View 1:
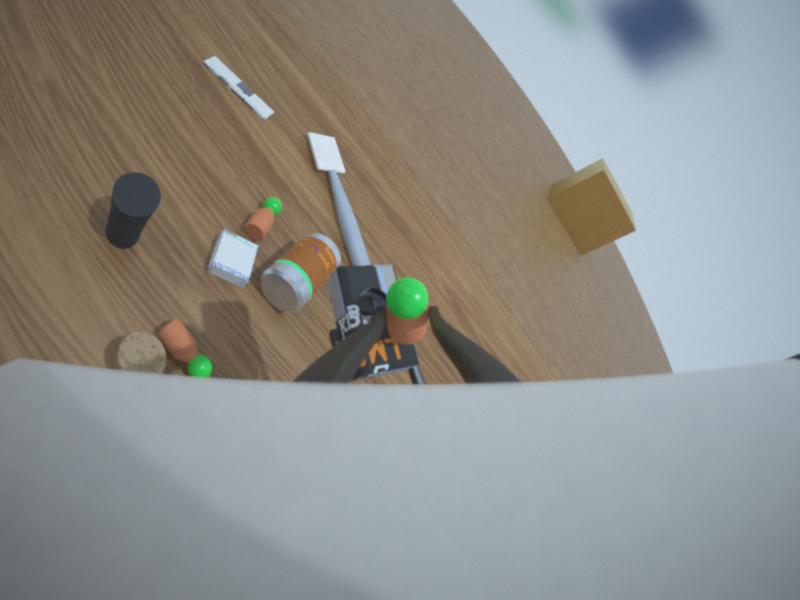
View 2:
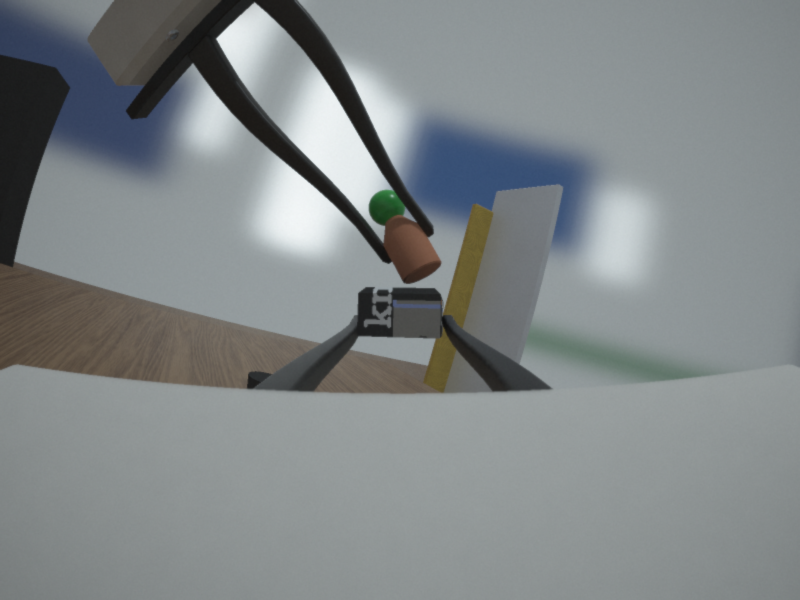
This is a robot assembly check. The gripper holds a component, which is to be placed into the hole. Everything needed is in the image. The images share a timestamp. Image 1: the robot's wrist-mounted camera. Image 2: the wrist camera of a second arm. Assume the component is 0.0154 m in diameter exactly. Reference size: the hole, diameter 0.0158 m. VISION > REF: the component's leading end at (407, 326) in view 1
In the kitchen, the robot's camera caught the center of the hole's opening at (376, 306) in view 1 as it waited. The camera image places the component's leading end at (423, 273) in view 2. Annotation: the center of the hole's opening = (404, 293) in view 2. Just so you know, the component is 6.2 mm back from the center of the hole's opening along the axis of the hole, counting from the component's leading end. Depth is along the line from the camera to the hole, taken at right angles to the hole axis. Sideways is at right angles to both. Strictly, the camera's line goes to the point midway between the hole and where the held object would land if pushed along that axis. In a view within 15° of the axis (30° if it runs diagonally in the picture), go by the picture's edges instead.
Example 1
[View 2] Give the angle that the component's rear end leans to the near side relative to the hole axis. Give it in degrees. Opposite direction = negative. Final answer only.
-11
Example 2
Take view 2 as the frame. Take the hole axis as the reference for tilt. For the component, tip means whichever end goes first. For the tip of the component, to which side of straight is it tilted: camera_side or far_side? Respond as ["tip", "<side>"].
["tip", "camera_side"]
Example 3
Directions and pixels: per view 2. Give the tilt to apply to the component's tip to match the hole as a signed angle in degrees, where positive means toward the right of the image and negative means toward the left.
-29°
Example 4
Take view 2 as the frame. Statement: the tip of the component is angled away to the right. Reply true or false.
true
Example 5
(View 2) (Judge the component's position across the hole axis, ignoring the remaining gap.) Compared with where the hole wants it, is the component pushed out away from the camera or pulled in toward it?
Pulled in
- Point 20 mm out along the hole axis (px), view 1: (400, 288)
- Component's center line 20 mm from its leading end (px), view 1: (407, 308)
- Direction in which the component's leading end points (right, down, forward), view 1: [0.01, 0.38, 0.92]
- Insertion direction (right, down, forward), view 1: [-0.50, 0.35, 0.79]
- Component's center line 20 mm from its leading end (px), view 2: (397, 227)
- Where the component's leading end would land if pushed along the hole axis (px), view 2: (422, 291)
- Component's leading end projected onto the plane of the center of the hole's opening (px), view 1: (399, 330)
